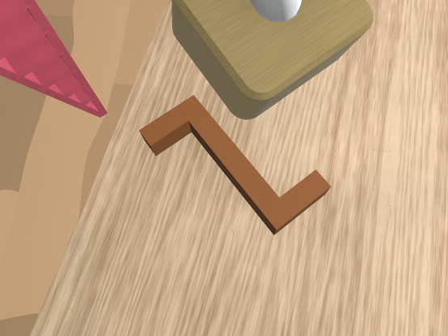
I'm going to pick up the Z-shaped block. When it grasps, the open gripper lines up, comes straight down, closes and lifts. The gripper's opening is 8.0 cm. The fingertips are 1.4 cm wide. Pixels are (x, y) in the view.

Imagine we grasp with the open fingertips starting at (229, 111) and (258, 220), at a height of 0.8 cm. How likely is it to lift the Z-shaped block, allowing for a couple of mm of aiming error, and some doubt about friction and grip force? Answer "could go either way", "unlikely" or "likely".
unlikely
